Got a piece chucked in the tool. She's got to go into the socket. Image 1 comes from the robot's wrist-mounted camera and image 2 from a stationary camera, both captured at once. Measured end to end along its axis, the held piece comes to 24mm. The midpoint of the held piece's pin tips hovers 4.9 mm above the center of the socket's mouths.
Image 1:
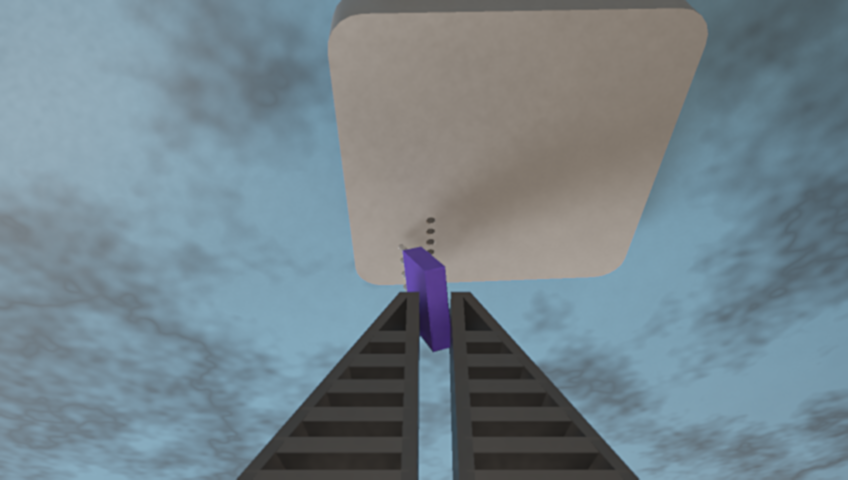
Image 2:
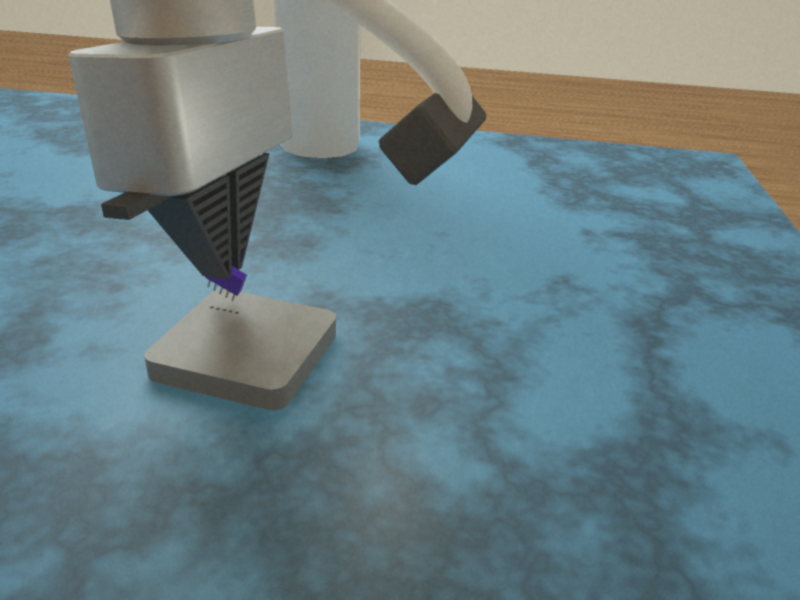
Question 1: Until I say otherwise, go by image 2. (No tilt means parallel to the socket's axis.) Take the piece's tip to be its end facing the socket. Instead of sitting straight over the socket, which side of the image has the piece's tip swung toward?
Left
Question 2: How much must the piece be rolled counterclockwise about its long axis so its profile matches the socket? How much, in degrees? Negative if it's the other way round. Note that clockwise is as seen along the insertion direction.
0
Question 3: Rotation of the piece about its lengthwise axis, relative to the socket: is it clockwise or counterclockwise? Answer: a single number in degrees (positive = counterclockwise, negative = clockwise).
0
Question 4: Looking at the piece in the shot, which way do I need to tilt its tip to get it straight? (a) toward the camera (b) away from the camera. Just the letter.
a
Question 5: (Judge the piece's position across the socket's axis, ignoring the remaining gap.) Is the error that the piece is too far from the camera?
Yes
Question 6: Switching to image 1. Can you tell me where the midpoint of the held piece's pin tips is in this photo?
[404, 273]
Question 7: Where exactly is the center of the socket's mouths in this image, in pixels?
[430, 242]
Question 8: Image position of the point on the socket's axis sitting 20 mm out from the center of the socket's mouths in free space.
[436, 306]
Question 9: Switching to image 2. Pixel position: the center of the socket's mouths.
[224, 309]
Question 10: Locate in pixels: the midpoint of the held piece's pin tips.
[220, 293]
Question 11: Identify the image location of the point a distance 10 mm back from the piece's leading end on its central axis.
[223, 283]
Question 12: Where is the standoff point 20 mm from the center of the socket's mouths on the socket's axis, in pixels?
[220, 275]
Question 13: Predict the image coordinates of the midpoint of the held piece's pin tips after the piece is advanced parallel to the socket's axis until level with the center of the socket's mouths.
[221, 301]
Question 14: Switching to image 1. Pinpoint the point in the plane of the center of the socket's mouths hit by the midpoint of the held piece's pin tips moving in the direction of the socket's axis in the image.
[403, 259]
